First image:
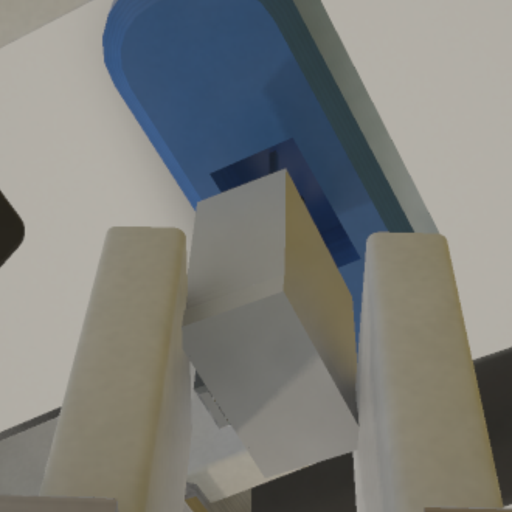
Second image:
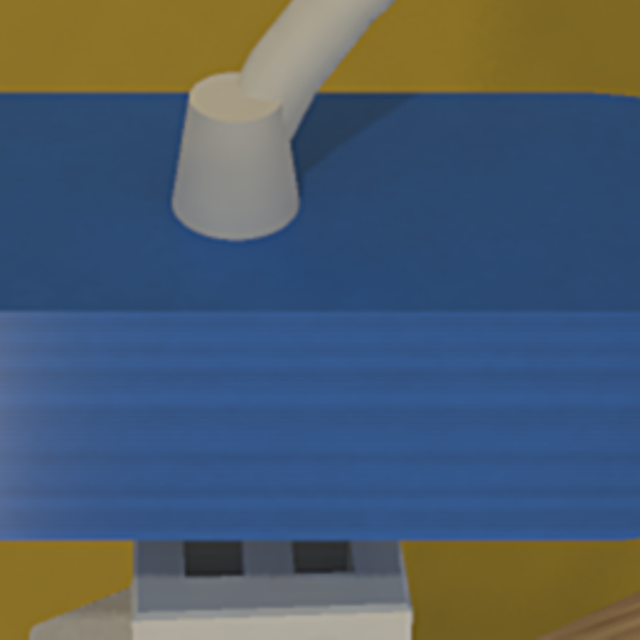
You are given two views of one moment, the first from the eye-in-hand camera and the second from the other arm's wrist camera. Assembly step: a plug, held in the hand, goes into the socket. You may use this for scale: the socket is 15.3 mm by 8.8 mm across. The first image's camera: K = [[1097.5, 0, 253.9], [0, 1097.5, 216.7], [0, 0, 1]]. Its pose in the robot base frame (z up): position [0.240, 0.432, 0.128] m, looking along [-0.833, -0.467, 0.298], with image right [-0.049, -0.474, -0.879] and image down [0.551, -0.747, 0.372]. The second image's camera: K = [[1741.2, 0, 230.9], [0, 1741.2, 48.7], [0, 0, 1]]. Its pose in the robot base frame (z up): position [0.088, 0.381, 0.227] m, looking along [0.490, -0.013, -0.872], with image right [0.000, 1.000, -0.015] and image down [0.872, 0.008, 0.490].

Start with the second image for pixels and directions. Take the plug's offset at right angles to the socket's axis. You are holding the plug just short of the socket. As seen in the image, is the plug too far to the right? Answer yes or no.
Yes
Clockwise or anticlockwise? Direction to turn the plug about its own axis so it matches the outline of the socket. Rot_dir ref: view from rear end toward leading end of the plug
anticlockwise
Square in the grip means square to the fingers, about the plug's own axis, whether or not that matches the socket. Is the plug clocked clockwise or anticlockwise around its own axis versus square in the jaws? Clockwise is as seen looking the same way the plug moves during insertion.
anticlockwise
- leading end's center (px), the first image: (276, 248)
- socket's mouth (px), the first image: (287, 217)
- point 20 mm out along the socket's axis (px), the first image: (285, 350)
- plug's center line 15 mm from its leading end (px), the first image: (274, 357)
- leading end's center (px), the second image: (267, 552)
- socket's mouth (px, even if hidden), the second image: (235, 447)
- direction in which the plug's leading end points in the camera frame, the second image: [0.00, -0.86, -0.51]
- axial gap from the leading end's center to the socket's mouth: 7.7 mm
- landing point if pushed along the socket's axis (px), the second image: (269, 448)
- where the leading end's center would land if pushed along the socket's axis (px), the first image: (277, 203)
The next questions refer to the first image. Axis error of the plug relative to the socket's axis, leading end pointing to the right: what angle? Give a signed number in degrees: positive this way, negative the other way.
-0.1
